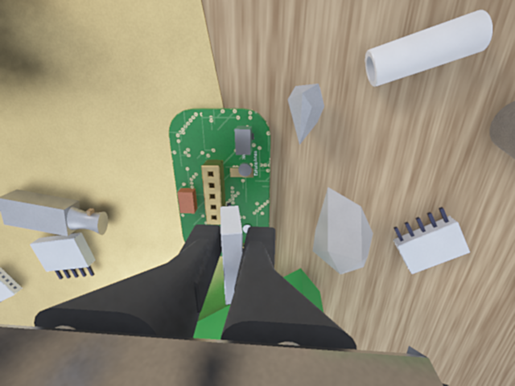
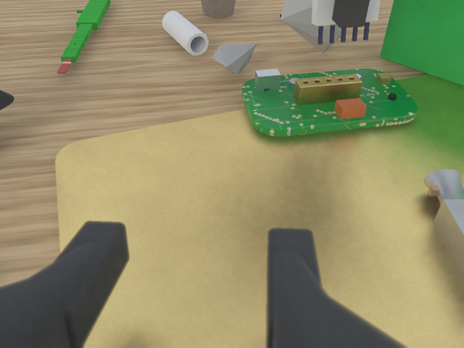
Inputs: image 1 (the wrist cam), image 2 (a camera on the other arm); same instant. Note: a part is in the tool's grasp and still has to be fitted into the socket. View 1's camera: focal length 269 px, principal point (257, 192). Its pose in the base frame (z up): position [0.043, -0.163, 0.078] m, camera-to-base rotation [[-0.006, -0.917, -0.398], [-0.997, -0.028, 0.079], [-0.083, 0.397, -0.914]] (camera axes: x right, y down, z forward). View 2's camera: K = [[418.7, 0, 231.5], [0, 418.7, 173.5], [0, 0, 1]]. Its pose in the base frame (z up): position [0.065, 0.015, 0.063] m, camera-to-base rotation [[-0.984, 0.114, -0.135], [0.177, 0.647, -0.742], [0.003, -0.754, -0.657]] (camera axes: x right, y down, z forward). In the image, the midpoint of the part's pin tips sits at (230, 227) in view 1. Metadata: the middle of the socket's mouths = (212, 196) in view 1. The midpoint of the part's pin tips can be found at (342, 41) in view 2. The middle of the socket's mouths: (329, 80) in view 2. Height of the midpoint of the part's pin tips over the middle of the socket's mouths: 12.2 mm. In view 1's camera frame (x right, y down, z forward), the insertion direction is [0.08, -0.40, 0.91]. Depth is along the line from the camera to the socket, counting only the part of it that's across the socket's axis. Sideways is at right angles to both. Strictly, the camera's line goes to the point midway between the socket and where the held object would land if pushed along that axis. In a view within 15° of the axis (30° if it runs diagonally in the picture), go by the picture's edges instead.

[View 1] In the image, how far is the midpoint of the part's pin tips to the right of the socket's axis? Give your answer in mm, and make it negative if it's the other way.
11.8
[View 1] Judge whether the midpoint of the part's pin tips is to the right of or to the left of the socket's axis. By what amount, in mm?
11.8 mm right
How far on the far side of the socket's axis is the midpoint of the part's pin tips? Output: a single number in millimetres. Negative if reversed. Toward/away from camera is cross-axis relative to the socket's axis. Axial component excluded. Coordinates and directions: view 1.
3.0
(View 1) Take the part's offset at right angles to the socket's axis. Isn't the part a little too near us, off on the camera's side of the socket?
No
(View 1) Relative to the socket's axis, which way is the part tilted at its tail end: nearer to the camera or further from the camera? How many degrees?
6 deg nearer
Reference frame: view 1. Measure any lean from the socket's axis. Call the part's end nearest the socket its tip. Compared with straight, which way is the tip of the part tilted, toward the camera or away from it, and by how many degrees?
Away from the camera, 6°
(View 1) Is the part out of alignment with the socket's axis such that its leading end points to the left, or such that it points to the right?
left
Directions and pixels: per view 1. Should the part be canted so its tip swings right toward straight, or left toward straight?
Right
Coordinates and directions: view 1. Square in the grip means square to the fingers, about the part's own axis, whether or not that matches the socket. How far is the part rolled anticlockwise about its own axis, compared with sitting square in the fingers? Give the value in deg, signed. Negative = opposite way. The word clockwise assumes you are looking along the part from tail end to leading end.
0
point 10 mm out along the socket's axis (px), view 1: (206, 207)
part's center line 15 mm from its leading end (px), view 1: (231, 249)
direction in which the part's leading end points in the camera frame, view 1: [-0.13, -0.38, 0.91]
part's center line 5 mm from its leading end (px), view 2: (343, 29)
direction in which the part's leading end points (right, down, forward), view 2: [0.05, 0.87, 0.48]
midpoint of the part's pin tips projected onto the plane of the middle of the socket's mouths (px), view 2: (338, 68)
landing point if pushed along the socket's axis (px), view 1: (235, 213)
